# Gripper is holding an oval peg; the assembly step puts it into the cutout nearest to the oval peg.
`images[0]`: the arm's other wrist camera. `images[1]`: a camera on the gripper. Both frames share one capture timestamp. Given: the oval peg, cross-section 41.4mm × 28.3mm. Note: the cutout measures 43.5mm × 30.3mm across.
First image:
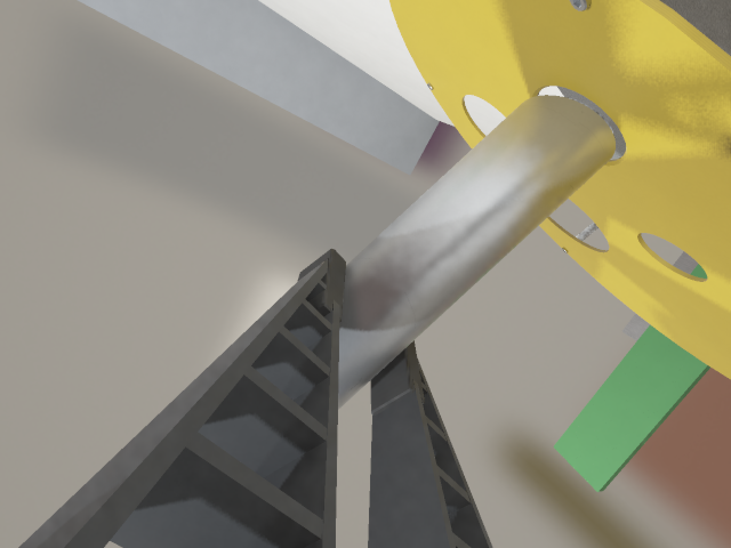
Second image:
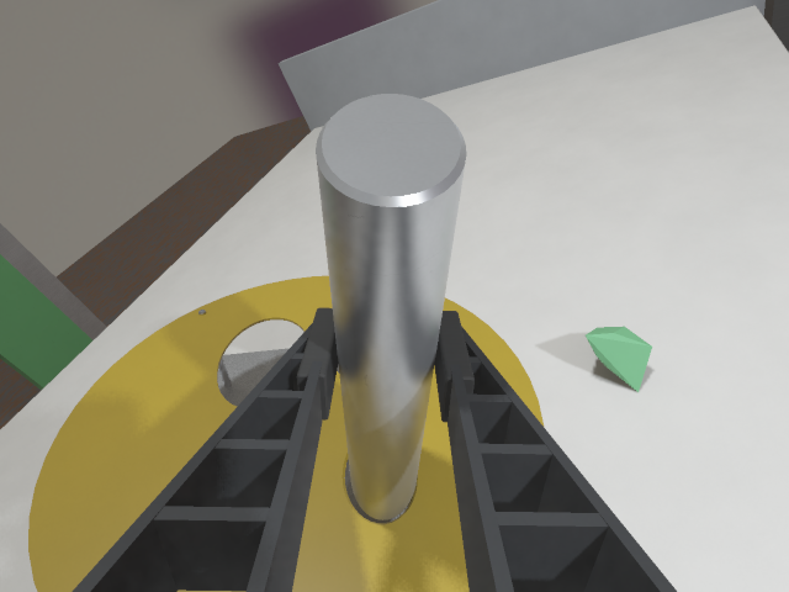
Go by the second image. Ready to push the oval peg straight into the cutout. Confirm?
No. Tilt the oval peg's back end 2.5° left and 10.9° farther from the camera, pivoting on its leading end. Turn it 6.8° counterclockwise, as seen from its back end. Move the oval peg 1.9 mm left and 1.2 mm farther from the camera. Then push it straight in.
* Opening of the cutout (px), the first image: (574, 127)
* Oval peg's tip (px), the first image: (562, 131)
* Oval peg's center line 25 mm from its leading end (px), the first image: (503, 185)
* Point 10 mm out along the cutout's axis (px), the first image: (548, 150)
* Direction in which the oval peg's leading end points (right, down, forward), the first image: [0.74, -0.68, 0.00]
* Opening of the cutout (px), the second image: (379, 472)
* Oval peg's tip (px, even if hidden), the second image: (383, 469)
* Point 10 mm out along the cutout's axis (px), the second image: (378, 458)
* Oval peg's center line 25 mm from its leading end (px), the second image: (384, 442)
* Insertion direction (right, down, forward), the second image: [0.04, 0.81, 0.58]
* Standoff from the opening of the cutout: 3.8 mm
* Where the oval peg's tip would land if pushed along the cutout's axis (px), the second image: (384, 474)
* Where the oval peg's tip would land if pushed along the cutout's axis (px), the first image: (572, 122)
